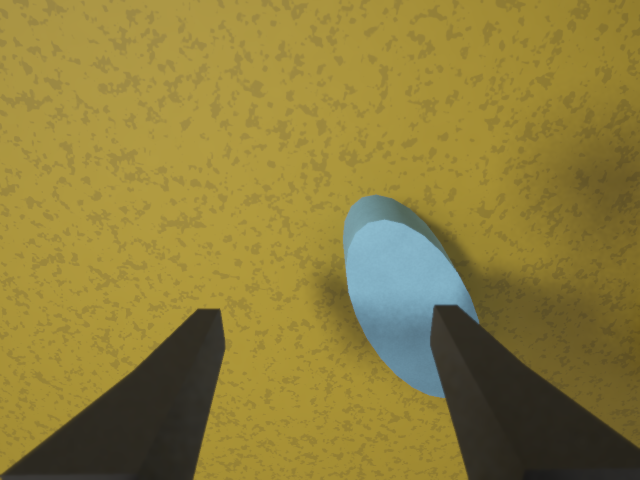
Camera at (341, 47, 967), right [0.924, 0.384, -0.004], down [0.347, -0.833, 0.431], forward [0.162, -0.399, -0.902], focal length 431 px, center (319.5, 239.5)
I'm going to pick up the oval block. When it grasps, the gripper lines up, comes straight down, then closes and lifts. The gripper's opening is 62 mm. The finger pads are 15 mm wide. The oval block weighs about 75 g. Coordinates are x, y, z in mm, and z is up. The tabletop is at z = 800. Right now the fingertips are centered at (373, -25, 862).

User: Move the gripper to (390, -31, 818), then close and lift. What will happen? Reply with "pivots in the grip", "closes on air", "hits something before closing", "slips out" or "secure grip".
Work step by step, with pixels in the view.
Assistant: Open fingertips: (281, 283) and (435, 281)
Their height above the table: 18 mm
Way in: a finger hits the oval block at (455, 278).
Answer: hits something before closing
